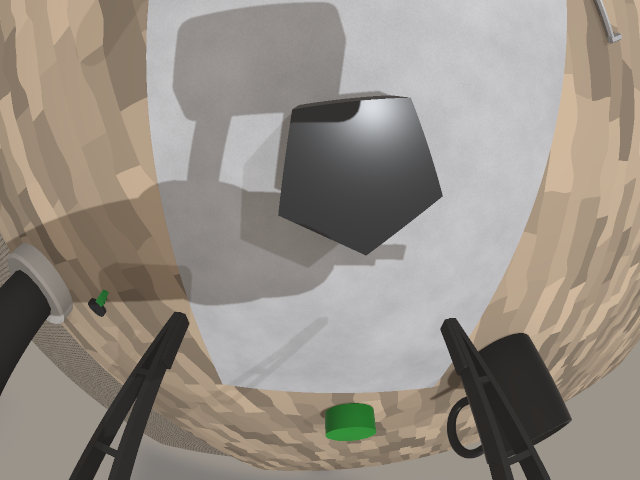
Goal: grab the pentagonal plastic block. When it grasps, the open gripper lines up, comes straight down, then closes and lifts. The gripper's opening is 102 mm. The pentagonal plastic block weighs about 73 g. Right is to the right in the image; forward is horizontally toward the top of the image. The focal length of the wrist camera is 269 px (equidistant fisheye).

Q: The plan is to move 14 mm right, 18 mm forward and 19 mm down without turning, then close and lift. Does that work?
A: No

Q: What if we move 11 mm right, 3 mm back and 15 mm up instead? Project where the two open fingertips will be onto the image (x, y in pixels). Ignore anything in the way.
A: [203, 354] and [473, 353]

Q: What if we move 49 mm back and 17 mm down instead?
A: [226, 354] and [406, 358]

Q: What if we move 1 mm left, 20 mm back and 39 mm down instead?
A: [221, 290] and [406, 295]

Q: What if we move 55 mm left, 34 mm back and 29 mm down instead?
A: [145, 312] and [309, 327]

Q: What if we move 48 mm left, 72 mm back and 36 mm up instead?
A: [144, 432] and [322, 462]

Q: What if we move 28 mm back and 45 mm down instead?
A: [229, 294] and [404, 297]

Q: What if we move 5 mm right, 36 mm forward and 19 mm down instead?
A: [192, 215] and [460, 222]

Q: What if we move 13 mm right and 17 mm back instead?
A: [226, 347] and [454, 345]
